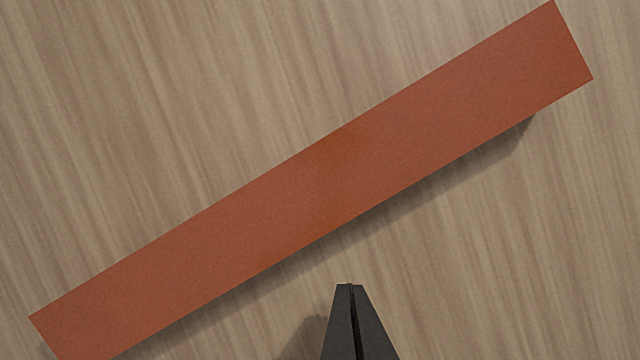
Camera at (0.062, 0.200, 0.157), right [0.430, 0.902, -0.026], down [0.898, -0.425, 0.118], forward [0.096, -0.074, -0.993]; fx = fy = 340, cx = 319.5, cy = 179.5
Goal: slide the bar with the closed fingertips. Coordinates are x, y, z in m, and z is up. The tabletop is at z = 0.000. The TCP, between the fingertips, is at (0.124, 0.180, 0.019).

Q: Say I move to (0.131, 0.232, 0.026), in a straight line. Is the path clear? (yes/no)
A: yes

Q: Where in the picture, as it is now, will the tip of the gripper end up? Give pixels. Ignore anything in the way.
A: (476, 265)
